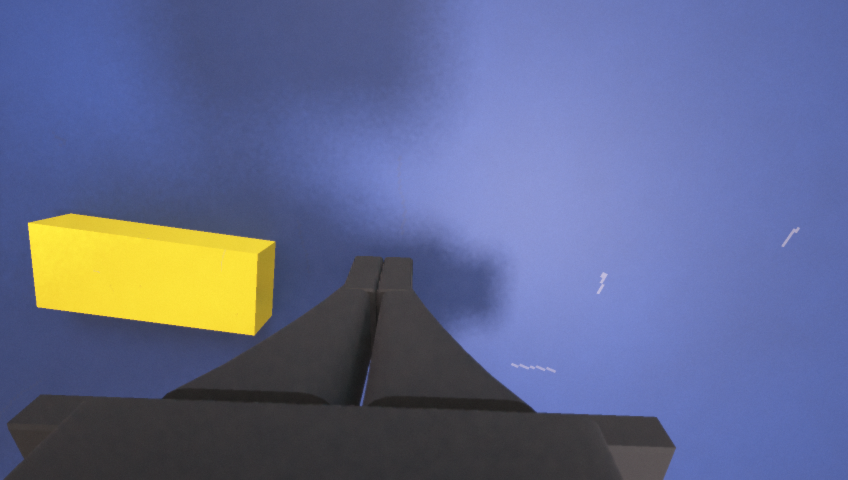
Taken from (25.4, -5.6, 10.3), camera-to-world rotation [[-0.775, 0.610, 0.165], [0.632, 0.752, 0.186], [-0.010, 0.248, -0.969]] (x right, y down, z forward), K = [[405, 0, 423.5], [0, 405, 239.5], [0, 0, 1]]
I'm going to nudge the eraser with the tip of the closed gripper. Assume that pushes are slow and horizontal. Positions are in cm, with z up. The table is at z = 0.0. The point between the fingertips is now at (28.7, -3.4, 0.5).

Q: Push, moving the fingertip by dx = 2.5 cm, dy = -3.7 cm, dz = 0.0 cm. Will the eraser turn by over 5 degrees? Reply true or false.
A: true

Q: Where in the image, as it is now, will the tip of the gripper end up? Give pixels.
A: (212, 242)

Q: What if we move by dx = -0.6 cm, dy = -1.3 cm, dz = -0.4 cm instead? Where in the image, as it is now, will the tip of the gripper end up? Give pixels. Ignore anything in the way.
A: (371, 231)
